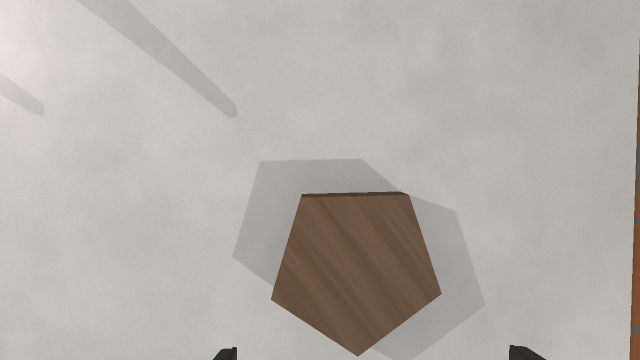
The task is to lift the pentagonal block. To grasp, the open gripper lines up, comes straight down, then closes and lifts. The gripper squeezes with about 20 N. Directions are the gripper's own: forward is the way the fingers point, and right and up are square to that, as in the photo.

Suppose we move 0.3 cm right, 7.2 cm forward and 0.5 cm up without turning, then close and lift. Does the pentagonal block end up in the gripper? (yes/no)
yes

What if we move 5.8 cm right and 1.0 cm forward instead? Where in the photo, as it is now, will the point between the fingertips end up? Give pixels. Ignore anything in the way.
[541, 336]

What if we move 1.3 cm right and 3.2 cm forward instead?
[392, 308]

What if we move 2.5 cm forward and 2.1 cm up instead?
[363, 262]
